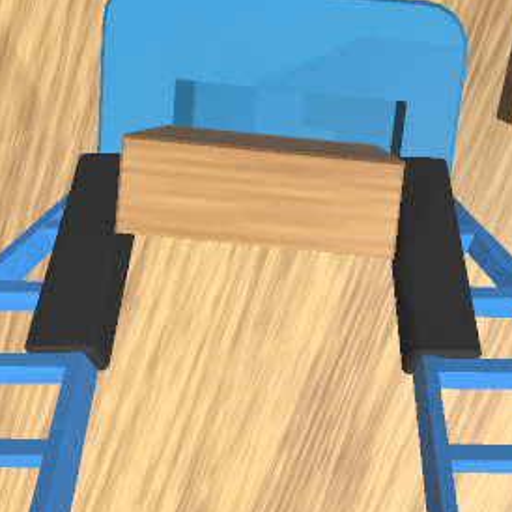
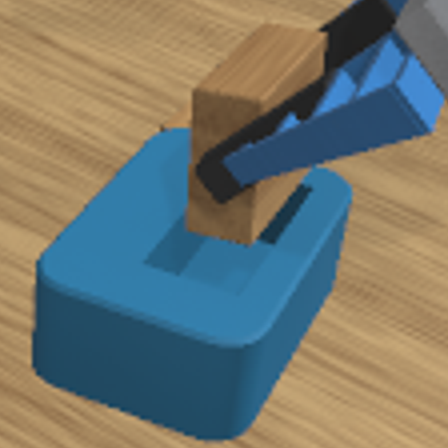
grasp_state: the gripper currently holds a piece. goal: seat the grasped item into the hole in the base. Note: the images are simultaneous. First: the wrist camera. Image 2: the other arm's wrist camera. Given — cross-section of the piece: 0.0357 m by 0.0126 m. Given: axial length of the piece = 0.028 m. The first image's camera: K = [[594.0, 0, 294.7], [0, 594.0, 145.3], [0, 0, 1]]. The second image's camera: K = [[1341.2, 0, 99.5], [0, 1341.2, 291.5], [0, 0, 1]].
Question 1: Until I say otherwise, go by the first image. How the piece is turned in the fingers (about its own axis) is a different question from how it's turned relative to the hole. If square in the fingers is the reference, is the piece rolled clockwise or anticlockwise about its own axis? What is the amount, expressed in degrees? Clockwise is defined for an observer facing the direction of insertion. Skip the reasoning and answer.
4.8° clockwise

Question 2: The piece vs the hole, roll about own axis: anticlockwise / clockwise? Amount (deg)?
0.1° clockwise

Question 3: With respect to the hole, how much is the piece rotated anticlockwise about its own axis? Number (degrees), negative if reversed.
-0.1

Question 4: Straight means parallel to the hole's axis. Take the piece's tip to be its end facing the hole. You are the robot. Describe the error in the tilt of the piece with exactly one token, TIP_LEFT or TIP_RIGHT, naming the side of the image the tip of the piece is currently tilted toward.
TIP_LEFT

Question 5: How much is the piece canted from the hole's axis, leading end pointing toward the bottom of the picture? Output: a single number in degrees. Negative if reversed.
4.9

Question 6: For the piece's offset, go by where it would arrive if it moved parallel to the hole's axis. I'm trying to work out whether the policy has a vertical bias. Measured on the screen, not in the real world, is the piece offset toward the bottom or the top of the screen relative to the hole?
Bottom

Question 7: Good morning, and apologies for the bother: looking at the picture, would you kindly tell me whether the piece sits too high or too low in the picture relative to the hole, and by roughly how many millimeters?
Too low, by 3.6 mm

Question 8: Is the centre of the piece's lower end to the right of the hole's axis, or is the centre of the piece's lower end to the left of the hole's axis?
left

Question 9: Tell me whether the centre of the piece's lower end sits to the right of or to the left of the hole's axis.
left
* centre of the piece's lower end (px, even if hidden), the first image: (268, 170)
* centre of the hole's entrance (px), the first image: (285, 142)
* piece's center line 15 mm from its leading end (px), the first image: (264, 182)
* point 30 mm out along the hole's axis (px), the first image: (268, 177)
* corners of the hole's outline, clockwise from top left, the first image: (175, 79), (407, 101), (394, 206), (169, 182)
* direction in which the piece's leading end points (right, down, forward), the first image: [0.00, -0.08, 1.00]
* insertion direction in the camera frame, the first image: [0.06, -0.16, 0.99]
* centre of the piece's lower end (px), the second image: (252, 198)
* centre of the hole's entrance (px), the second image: (231, 223)
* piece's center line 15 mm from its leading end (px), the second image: (257, 126)
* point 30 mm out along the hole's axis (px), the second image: (252, 88)
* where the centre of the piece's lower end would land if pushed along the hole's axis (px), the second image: (246, 234)
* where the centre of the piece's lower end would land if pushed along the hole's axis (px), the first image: (273, 161)

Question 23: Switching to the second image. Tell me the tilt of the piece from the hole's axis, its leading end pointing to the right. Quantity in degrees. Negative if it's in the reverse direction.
4.1

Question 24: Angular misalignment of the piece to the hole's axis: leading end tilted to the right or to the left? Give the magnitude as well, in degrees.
4.1° right
